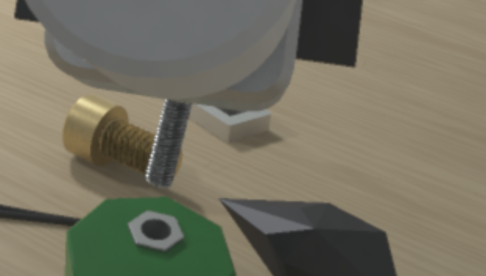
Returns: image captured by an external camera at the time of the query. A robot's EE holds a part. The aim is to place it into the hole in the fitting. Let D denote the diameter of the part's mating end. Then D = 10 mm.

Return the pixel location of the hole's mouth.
(156, 229)
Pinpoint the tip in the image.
(158, 181)
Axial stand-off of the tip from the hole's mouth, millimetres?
23.3 mm
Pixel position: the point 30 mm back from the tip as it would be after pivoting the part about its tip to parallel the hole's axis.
(164, 116)
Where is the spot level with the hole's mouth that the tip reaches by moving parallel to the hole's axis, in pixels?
(155, 229)
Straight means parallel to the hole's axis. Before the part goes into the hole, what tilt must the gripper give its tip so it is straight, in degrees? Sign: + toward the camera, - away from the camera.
-13°
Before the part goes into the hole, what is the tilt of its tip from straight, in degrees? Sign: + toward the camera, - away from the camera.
+13°
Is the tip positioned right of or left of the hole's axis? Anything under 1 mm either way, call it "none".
none
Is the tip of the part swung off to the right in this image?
No.
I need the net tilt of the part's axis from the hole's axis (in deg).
16°
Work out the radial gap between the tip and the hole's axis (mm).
0.3 mm
